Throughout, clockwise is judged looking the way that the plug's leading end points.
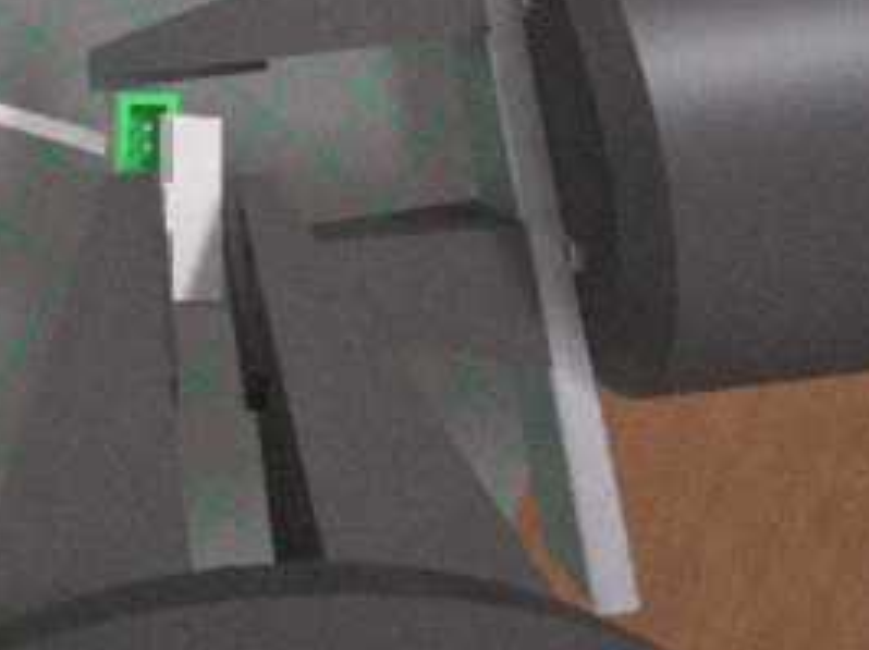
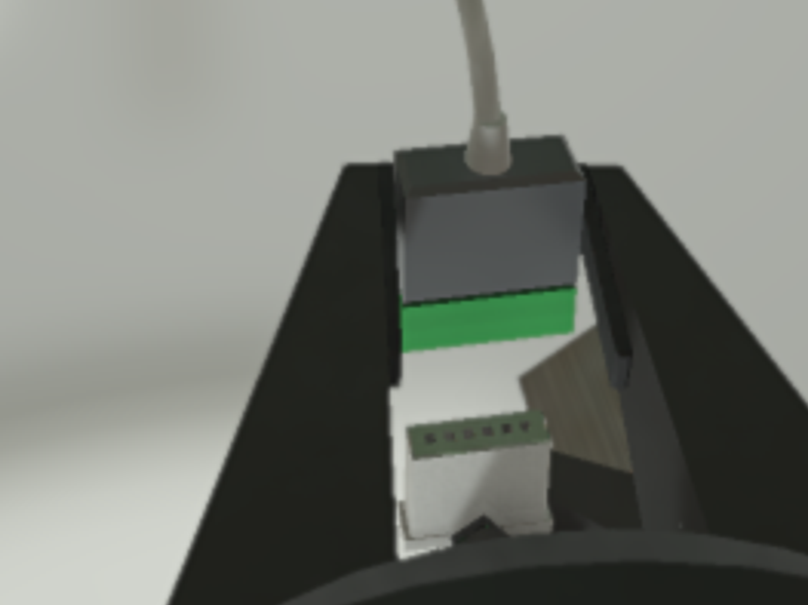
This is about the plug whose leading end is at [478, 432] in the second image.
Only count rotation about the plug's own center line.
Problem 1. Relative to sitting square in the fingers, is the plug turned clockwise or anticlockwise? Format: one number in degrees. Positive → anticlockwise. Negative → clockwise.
0.0
